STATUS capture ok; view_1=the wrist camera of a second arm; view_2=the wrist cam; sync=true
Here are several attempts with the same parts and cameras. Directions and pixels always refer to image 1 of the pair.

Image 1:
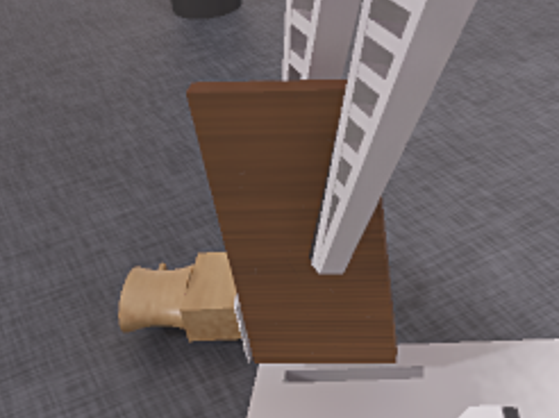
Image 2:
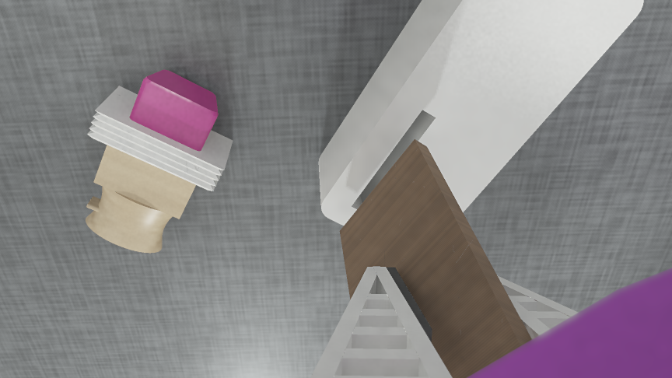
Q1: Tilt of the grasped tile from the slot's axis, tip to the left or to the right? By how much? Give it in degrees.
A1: 0°
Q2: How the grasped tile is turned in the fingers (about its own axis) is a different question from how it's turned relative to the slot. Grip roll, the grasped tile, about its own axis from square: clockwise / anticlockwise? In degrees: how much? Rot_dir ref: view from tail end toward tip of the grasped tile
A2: 32° clockwise
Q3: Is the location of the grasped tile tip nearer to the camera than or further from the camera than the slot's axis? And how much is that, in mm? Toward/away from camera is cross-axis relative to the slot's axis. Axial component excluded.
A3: 1.5 mm further
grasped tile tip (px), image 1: [326, 357]
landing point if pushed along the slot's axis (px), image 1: [329, 374]

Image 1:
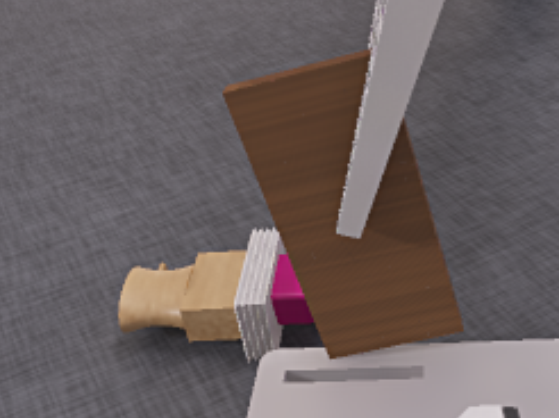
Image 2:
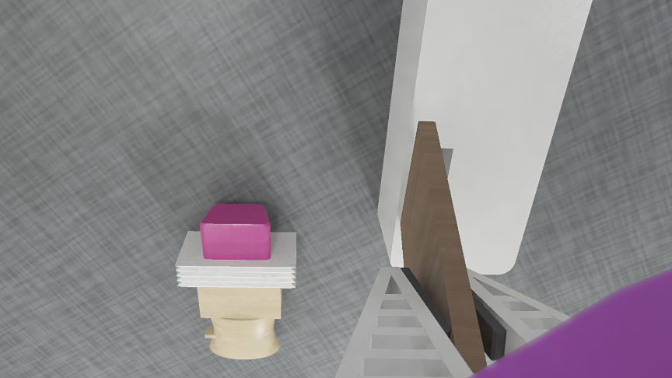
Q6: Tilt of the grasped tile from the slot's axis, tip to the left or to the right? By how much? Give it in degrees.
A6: 11° right
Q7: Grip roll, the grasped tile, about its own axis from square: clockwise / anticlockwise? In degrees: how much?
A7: 1° anticlockwise
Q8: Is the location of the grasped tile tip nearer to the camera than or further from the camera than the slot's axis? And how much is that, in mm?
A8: 7.1 mm further
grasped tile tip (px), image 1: [396, 341]
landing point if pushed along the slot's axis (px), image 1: [397, 352]

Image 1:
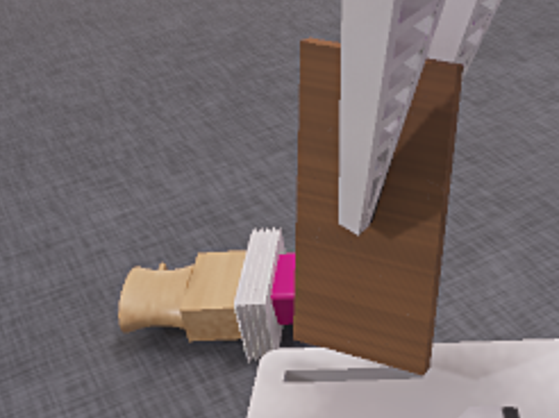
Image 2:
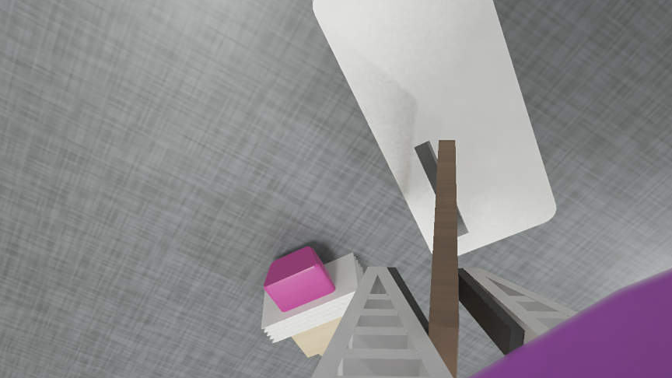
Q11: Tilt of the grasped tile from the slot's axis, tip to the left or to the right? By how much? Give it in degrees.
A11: 10° left
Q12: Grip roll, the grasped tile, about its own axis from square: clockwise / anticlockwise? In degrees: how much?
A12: 7° anticlockwise
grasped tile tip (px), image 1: [360, 353]
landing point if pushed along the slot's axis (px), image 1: [363, 373]

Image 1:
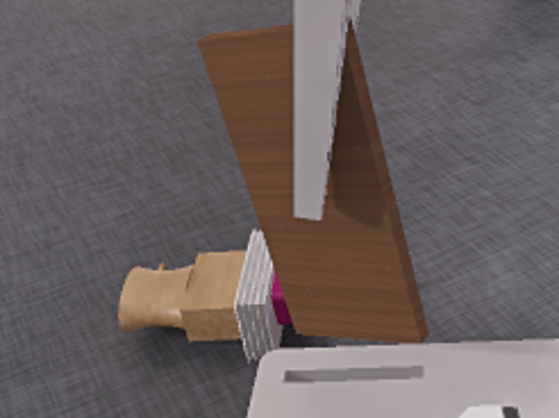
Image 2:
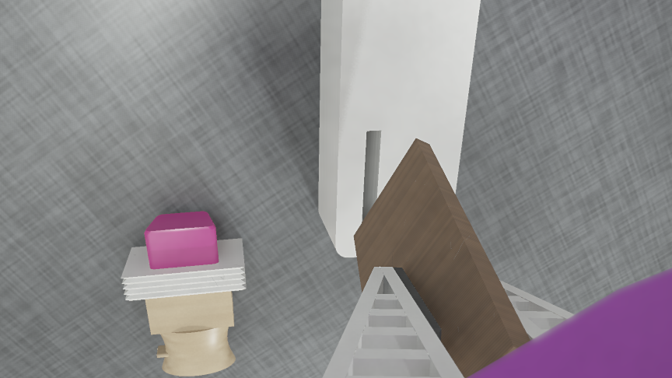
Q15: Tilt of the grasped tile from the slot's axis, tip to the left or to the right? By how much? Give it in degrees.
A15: 8° right
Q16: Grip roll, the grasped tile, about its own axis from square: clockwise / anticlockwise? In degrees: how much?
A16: 24° clockwise
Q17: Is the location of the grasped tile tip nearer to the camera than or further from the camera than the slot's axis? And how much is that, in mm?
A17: 1.9 mm nearer
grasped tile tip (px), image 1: [360, 334]
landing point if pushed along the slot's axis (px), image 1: [366, 377]

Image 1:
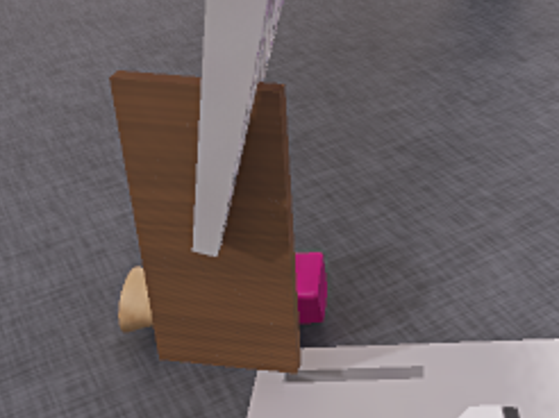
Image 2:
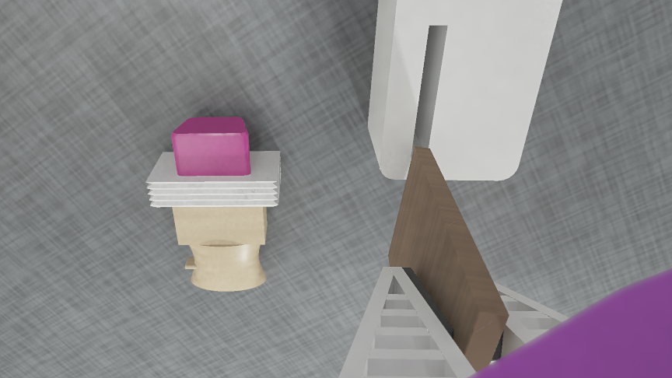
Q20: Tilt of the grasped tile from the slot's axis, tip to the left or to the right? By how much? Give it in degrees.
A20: 6° left
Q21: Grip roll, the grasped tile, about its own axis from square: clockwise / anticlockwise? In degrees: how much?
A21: 7° clockwise
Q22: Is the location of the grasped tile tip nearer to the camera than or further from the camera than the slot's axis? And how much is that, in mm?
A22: 11.2 mm further
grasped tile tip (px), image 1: [230, 361]
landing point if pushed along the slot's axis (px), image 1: [233, 372]
